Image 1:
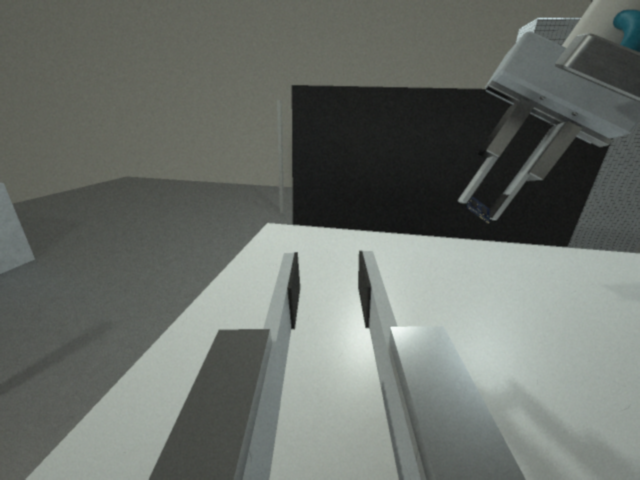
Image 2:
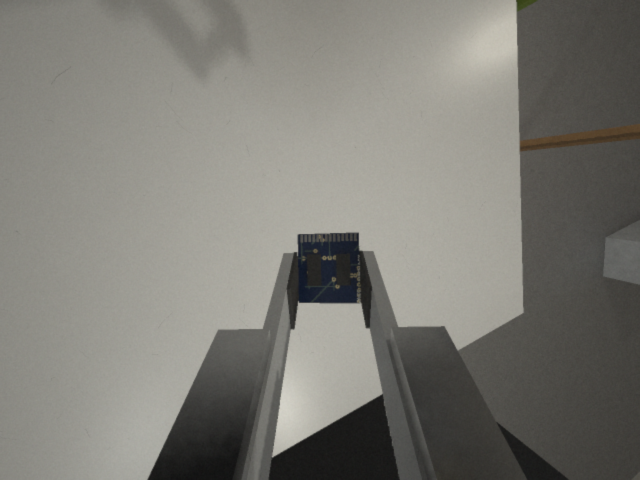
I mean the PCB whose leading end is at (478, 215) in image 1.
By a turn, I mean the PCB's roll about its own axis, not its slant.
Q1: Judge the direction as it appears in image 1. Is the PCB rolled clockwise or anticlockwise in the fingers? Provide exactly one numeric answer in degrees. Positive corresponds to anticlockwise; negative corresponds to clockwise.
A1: -7.3

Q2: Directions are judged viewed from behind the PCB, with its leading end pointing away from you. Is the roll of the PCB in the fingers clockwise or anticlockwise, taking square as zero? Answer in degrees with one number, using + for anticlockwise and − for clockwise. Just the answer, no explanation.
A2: 7.3

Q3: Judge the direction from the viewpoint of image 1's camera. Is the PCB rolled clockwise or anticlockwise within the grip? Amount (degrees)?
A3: 7.3 degrees clockwise
